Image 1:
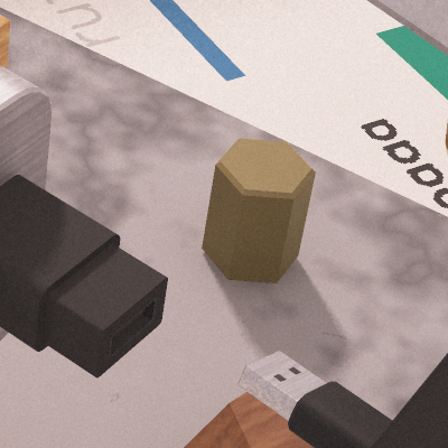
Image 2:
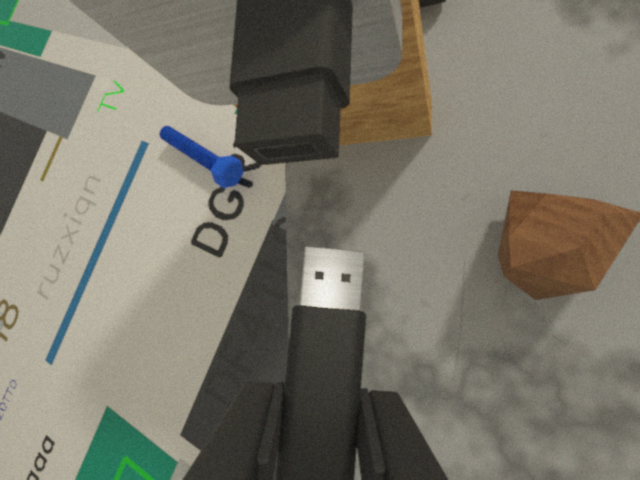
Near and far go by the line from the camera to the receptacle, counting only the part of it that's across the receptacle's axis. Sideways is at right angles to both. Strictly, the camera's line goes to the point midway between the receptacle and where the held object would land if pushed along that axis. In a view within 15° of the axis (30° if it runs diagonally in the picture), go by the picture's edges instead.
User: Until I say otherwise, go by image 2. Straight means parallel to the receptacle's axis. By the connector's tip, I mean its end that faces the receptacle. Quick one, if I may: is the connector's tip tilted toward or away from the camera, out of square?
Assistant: Toward
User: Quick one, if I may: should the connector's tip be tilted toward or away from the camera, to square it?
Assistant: Away
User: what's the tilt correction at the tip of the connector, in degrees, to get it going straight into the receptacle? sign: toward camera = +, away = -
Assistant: -2°
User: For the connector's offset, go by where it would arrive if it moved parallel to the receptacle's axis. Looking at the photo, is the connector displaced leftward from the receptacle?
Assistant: No
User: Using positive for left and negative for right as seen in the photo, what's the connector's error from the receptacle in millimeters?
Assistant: -11.0 mm
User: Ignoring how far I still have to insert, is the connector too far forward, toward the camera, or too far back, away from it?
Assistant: It's too far forward.
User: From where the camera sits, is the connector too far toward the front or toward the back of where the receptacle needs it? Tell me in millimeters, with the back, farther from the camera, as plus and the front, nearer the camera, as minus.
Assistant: -1.3 mm
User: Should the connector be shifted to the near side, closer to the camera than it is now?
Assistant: No
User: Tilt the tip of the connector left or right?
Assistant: Left
